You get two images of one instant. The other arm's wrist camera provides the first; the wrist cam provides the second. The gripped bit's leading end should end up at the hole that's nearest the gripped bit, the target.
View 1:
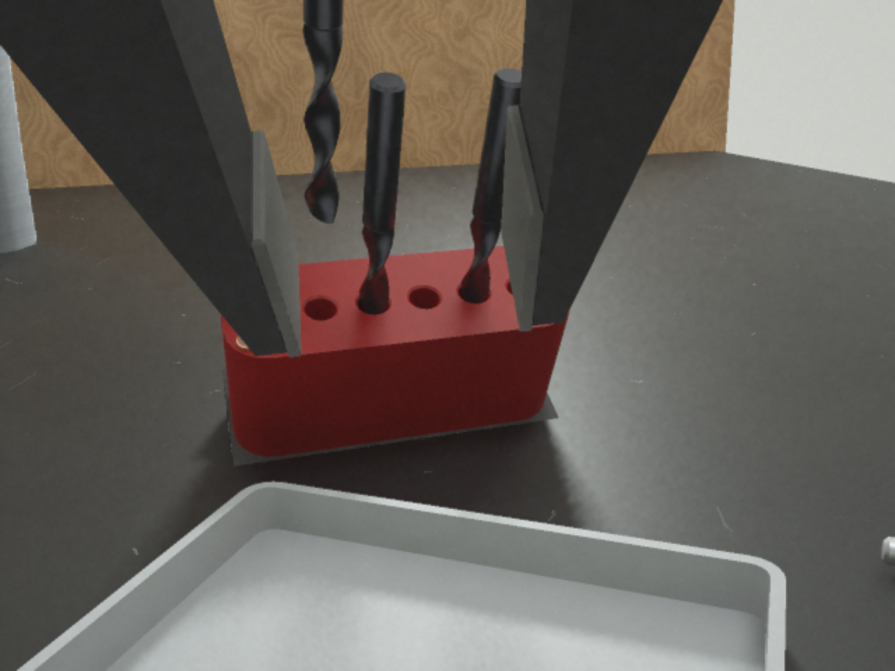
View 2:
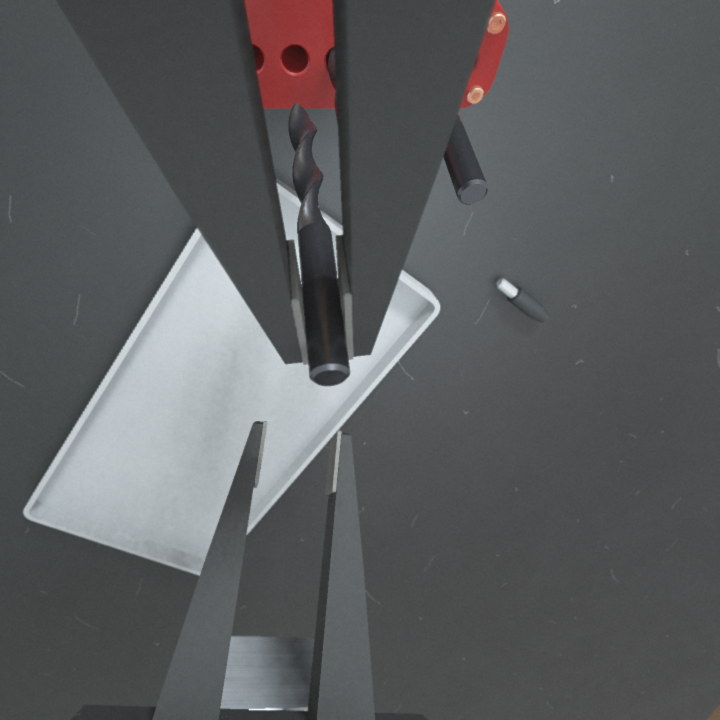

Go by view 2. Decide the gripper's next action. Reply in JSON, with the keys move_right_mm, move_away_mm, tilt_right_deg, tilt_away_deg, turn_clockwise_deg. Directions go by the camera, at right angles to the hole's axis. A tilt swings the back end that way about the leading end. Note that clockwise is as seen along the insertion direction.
{"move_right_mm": 0.0, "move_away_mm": 0.0, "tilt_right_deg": 0, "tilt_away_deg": 0, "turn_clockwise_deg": 0}
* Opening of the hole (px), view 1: (320, 307)
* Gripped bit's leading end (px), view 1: (321, 215)
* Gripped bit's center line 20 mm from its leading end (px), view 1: (322, 140)
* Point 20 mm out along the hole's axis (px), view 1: (321, 246)
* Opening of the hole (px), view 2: (295, 60)
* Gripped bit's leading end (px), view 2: (301, 115)
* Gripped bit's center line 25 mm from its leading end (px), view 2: (307, 173)
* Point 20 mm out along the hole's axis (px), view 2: (299, 96)
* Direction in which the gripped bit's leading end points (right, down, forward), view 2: [-0.12, -0.84, 0.53]
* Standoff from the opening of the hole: 2.92 cm
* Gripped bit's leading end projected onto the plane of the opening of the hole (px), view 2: (295, 60)
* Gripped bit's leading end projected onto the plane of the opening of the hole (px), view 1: (320, 307)
